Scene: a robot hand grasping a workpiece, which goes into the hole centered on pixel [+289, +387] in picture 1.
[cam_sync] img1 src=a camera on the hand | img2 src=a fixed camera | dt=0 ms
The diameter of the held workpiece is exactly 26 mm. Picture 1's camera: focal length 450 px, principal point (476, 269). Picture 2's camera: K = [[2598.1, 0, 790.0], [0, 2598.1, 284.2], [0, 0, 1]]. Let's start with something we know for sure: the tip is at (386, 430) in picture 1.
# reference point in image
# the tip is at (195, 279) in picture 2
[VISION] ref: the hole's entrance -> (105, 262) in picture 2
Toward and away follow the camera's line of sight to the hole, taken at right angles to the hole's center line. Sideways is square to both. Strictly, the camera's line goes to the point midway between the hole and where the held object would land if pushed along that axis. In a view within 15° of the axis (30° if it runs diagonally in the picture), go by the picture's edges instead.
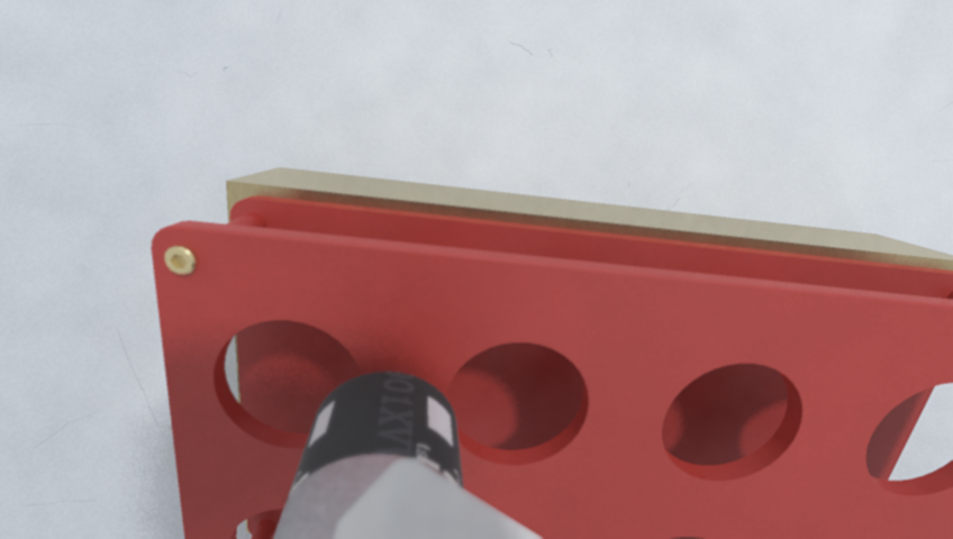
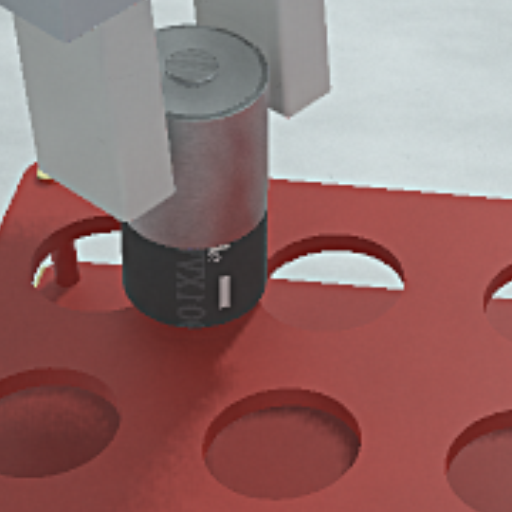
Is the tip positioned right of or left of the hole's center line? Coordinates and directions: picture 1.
right
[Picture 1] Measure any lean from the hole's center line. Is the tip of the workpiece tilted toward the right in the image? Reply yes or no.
no
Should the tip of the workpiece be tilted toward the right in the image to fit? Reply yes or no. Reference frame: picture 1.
yes
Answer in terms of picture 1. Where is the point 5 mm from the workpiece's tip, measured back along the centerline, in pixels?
(384, 450)
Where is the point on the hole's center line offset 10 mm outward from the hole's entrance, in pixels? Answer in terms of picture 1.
(266, 422)
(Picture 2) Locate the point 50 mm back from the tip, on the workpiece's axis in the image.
(191, 70)
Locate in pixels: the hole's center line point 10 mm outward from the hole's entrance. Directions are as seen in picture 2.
(98, 221)
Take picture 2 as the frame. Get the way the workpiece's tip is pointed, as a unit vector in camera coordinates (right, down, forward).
[-0.15, 0.72, 0.68]
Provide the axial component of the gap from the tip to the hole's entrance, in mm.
2.8 mm
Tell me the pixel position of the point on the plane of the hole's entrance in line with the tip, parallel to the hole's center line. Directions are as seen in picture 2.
(196, 290)
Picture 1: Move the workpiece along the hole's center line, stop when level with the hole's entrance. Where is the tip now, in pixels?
(389, 421)
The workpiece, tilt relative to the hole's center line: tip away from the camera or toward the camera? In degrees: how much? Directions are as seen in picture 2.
away, 3°
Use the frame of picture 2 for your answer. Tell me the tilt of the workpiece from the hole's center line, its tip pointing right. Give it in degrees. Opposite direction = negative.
-4
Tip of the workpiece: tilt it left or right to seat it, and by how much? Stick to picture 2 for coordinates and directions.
Right by 4°
